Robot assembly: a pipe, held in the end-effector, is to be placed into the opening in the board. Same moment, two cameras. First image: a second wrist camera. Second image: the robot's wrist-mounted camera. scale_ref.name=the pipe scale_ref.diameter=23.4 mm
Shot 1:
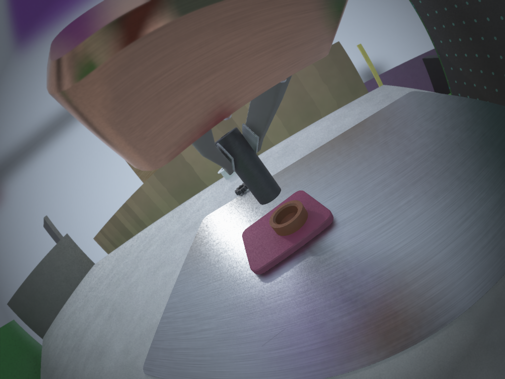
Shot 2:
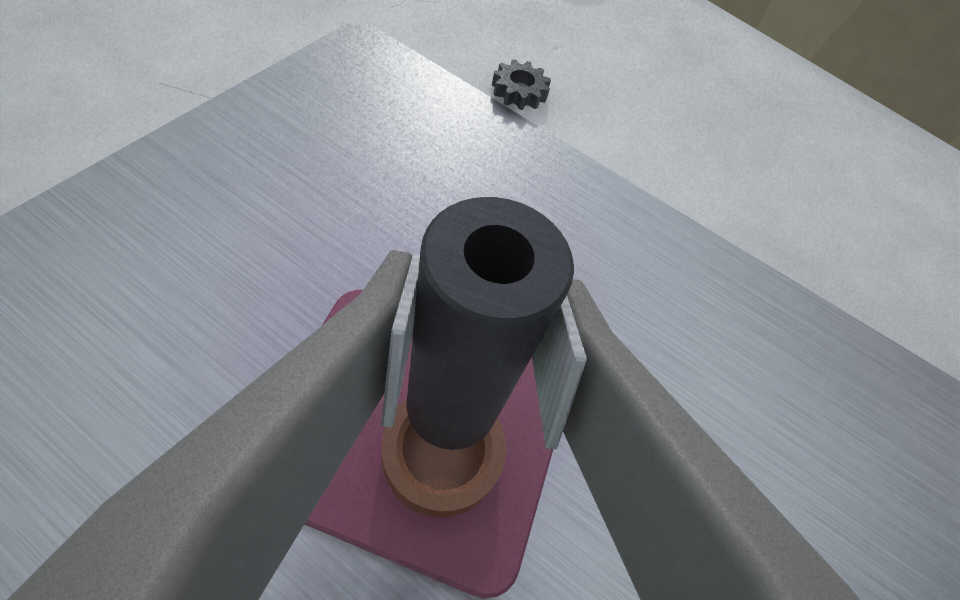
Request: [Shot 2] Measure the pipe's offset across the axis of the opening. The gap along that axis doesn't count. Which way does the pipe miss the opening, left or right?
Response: left
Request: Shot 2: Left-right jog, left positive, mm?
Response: -1.5 mm
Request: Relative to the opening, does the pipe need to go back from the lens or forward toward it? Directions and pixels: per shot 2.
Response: Forward toward the lens, 4.2 mm.
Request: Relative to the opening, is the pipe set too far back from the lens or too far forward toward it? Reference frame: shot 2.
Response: Too far back from the lens, 4.2 mm.
